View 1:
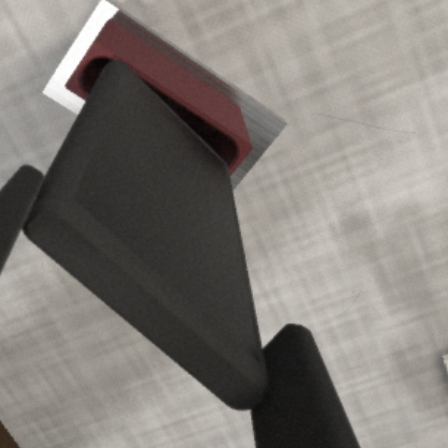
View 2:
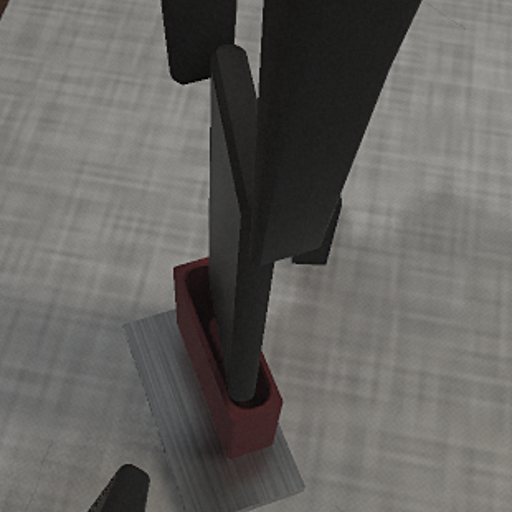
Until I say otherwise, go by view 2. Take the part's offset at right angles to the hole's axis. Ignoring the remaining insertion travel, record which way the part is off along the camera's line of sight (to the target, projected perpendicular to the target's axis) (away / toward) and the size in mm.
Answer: Toward, 1.6 mm
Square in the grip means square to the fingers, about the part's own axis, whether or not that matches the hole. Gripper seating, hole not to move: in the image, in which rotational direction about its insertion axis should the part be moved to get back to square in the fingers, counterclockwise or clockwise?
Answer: Counterclockwise
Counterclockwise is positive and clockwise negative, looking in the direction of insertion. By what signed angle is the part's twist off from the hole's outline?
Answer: -11.1°
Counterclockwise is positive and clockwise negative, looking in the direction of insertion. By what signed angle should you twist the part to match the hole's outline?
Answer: +11.1°
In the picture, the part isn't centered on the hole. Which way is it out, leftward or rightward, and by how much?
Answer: Rightward, 1.8 mm
